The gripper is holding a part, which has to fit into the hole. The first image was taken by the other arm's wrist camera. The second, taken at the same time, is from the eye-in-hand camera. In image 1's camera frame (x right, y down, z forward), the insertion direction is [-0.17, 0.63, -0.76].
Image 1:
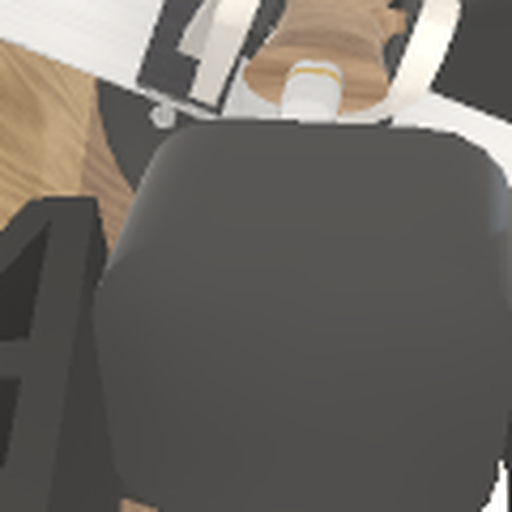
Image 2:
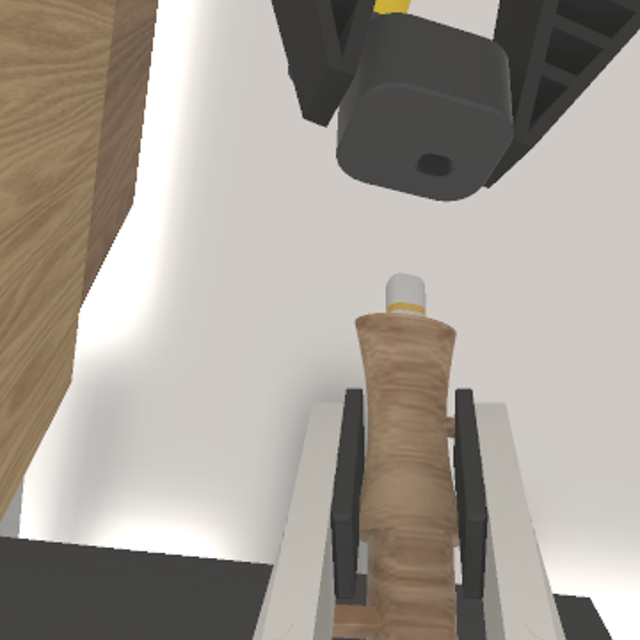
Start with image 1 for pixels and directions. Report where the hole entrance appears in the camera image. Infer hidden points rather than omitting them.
(370, 229)

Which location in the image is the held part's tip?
(305, 117)

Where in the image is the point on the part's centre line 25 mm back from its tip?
(334, 12)

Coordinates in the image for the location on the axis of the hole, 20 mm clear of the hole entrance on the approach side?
(386, 103)

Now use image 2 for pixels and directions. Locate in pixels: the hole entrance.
(434, 166)

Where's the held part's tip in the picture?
(405, 281)

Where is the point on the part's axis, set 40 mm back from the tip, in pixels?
(410, 549)

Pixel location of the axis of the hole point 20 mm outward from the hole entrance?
(436, 262)

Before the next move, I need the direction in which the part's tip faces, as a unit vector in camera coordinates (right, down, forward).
[-0.02, -0.88, 0.47]

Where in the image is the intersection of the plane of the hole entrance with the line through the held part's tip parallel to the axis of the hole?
(405, 127)

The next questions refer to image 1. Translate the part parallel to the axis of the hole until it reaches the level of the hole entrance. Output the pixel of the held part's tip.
(263, 299)

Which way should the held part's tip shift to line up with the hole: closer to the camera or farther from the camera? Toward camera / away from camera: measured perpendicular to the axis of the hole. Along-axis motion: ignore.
closer

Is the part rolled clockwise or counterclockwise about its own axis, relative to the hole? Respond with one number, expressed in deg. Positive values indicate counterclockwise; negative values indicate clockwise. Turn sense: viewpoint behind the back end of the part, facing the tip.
+3

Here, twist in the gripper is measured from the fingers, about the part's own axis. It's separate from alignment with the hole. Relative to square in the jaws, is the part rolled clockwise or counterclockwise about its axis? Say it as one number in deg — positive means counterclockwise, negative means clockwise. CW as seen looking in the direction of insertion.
-18

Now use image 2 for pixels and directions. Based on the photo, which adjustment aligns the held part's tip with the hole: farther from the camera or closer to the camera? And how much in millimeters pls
farther, 9.2 mm

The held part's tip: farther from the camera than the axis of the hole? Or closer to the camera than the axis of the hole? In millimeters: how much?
closer, 9.2 mm
